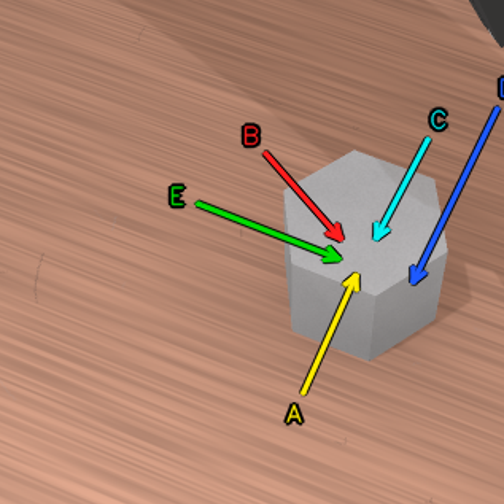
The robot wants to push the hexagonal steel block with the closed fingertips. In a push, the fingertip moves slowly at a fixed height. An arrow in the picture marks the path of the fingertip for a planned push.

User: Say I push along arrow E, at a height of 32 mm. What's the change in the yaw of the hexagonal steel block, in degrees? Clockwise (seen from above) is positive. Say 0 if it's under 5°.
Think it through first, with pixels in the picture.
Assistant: The push goes from (197, 203) to (338, 258).
In the picture, it goes mostly right.
The center of mass is at (361, 256). Projected to the push's height, it's at (363, 229).
The push's line passes below the center of mass.
Pushing right, below the center of mass, turns it counterclockwise.
Answer: -29
